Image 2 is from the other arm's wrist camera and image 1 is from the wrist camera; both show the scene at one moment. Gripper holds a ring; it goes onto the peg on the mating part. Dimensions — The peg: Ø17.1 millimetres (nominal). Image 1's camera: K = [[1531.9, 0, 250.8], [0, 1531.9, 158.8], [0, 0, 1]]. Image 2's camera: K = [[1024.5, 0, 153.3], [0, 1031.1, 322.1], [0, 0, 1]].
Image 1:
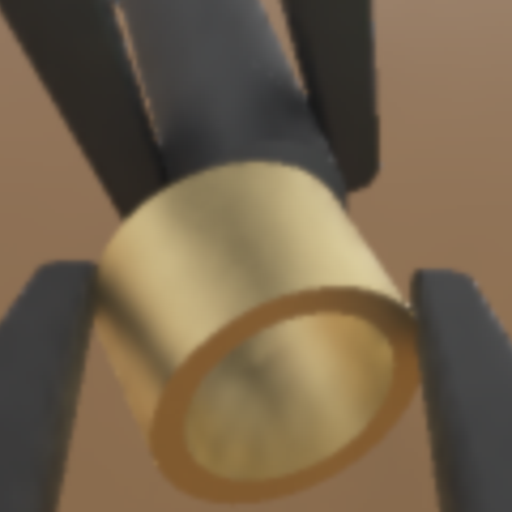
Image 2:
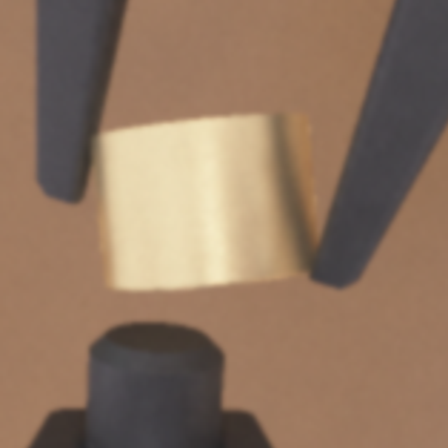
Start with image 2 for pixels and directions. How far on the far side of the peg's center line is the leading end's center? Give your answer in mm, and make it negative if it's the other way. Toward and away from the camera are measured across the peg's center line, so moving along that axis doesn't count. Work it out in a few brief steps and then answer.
Image 2: leading end at (212, 276), peg at (157, 336)
Image 1: leading end at (220, 270), peg at (269, 224)
Let g be the gap along the axis, d the offset away from image 2's camera, and s the offset to the right in image 2
s ≈ 6.1 mm
In image 2 it looks 7.4 mm out along the axis: 0.96 g + 0.29 d - 0.01 s = 7.4
In image 1 it looks 2.5 mm out along the axis: 0.57 g + 0.81 d - 0.09 s = 2.5
Solving: g = 8.4 mm, d = -2.2 mm
=> -2.2
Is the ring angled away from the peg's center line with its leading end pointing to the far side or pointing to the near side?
near side
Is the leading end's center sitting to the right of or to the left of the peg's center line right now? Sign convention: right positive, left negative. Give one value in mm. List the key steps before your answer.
Leading end at (212, 276), peg at (157, 336)
Gap along the axis ≈ 8.5 mm
Pushed straight on, it lands at (207, 345)
Its miss has a component of 50.0 px right
Scale that way ≈ 8.14 px/mm
Offset = 50.0 / 8.14 = 6.1 mm
=> 6.1
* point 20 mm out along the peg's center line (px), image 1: (313, 345)
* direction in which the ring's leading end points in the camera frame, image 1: [-0.36, -0.58, 0.73]
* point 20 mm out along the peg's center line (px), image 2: (167, 174)
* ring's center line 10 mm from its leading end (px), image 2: (204, 192)
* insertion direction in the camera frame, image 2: [-0.05, 0.96, 0.28]
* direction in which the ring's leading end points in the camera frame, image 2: [0.10, 0.99, 0.12]
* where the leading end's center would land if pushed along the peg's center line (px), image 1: (205, 221)
